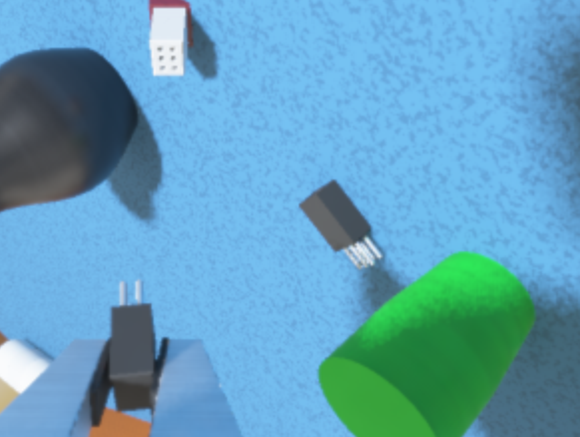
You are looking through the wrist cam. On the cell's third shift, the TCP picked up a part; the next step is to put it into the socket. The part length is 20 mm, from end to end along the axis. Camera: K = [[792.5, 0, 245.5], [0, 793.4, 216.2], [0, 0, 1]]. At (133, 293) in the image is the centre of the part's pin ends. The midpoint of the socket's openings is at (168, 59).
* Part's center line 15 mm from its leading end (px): (134, 368)
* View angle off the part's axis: 46°
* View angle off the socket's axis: 40°
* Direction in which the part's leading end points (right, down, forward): [-0.12, -0.65, 0.75]
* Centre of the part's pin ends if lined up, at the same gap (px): (144, 299)
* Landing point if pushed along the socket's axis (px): (159, 52)
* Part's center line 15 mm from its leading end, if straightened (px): (124, 378)
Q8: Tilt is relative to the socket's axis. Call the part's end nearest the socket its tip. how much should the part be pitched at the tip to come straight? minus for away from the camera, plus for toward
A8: +10°
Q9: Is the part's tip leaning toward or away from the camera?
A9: It's leaning away from the camera.
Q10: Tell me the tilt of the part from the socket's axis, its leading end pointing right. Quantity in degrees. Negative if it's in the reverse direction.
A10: -5
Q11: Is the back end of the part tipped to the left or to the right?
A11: right
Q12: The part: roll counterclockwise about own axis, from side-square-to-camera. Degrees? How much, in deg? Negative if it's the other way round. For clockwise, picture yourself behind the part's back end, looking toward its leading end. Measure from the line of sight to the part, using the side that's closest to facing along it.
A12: 5
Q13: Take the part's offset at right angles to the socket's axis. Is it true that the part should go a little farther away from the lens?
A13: Yes
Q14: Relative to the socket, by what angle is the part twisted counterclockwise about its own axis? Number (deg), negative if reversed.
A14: 0
